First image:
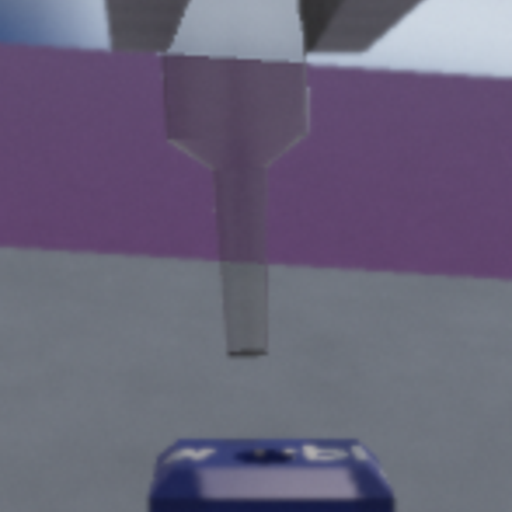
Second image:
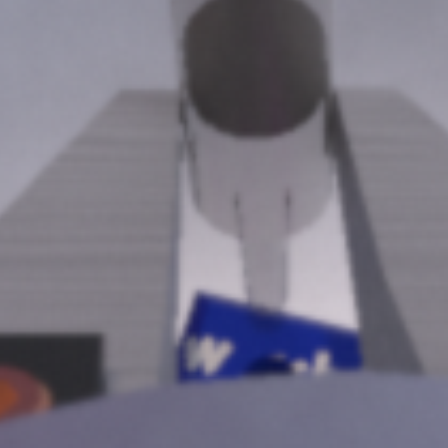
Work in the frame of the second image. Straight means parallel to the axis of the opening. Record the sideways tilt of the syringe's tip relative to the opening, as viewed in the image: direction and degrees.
Right, 2.8°
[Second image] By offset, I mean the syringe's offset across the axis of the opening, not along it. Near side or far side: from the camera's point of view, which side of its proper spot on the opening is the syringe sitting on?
Far side
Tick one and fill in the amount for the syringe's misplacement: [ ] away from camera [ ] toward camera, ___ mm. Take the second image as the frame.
Away from camera, 4.6 mm
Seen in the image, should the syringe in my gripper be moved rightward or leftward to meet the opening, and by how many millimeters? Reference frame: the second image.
Rightward, 0.7 mm
